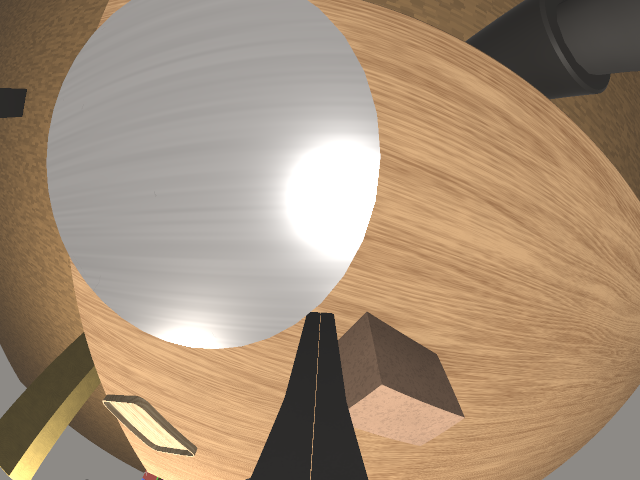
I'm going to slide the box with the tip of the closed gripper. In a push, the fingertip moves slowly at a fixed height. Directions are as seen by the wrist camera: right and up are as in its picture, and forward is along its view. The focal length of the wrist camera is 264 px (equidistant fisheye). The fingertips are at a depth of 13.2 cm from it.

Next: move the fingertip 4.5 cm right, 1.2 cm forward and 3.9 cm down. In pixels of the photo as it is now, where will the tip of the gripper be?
[394, 367]

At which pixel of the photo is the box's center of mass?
[395, 383]

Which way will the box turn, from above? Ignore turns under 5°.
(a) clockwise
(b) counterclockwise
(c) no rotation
a

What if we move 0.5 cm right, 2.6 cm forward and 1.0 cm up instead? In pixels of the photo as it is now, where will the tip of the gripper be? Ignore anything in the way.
[328, 287]

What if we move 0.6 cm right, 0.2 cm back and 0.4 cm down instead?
[333, 324]
